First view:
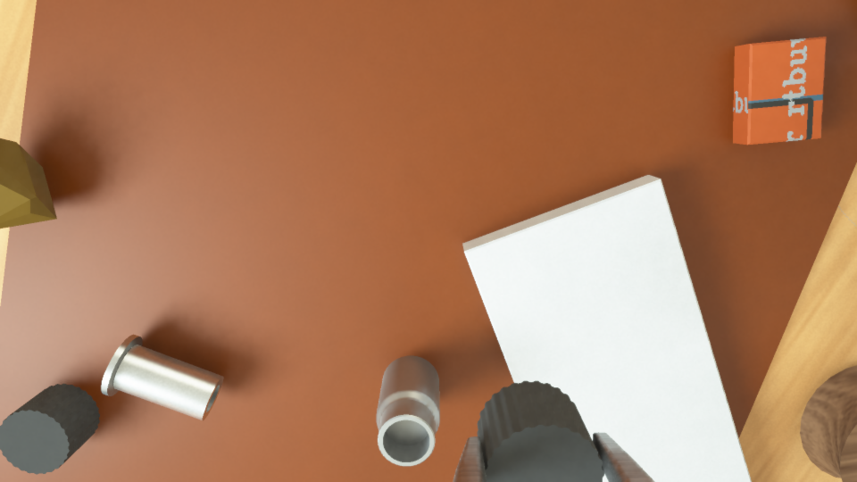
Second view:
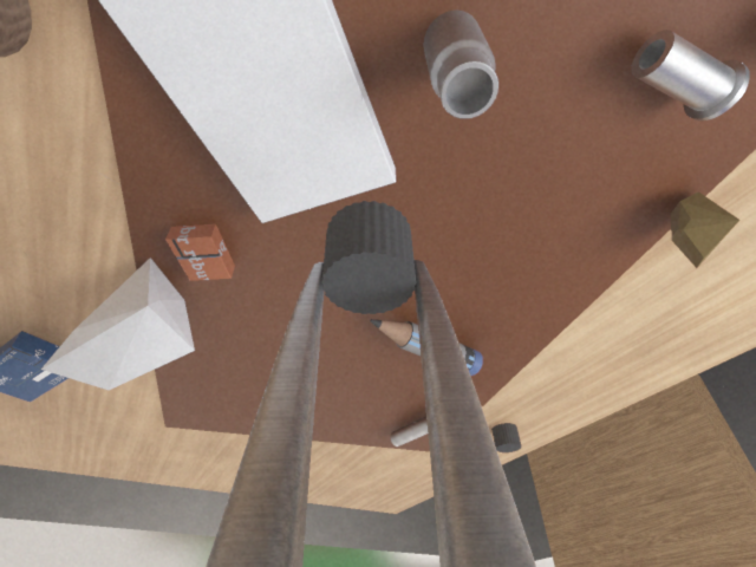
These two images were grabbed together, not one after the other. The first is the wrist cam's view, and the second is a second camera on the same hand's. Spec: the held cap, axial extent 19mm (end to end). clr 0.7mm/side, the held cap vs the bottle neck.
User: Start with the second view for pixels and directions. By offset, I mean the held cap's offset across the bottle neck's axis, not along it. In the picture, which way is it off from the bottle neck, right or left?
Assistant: left
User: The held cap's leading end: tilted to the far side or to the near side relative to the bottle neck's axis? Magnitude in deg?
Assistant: 0°
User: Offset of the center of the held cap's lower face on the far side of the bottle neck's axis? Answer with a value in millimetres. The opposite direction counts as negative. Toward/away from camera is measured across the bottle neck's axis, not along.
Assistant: 18
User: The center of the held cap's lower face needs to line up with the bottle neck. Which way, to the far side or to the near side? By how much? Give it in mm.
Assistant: 18 mm to the near side
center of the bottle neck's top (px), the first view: (406, 441)
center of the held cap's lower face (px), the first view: (529, 428)
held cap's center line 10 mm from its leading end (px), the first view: (536, 452)
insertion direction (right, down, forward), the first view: [0.01, -0.22, 0.98]
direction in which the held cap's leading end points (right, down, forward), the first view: [0.01, -0.22, 0.98]
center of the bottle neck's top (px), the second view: (469, 92)
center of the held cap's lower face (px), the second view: (368, 234)
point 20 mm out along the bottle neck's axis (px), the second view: (481, 126)
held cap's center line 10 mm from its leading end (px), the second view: (369, 259)
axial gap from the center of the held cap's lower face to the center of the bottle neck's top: 36 mm
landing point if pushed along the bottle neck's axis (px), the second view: (368, 164)
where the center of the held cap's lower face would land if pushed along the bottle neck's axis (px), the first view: (509, 363)
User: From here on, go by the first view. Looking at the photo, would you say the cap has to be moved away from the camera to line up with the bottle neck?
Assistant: Yes
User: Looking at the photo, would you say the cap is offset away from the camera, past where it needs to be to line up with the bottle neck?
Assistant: No
